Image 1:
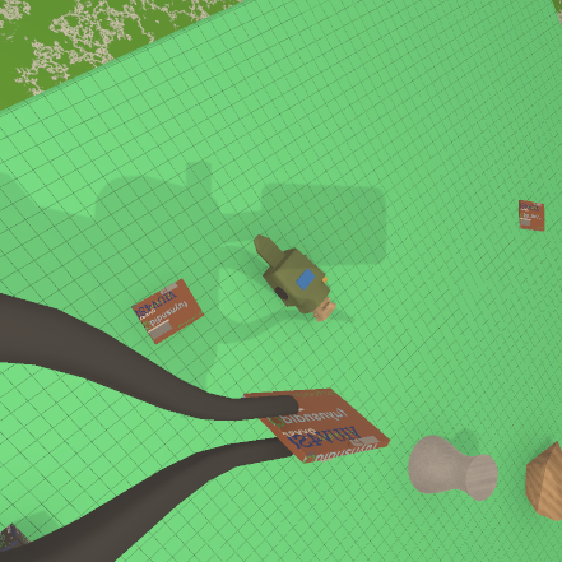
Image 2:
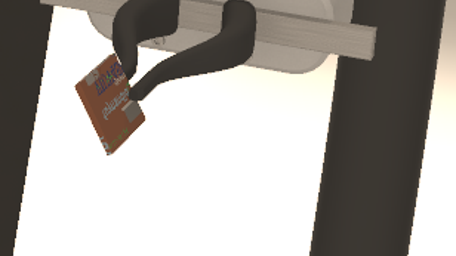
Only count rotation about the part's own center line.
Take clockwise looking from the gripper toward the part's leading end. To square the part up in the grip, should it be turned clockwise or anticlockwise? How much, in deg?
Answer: Anticlockwise, 31°
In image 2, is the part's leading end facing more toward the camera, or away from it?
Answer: Toward
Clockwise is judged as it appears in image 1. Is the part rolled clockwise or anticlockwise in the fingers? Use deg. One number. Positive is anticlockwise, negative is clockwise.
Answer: -31
